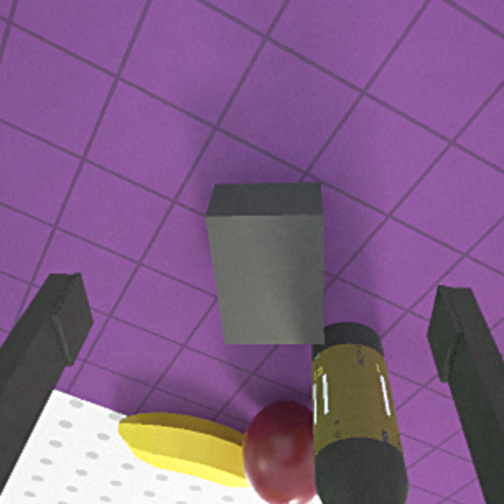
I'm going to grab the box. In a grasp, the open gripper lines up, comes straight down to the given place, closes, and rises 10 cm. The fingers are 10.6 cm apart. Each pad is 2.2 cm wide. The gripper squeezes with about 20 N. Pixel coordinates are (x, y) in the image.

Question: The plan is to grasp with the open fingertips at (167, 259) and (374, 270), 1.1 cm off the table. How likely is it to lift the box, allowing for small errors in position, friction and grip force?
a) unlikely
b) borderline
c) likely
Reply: c
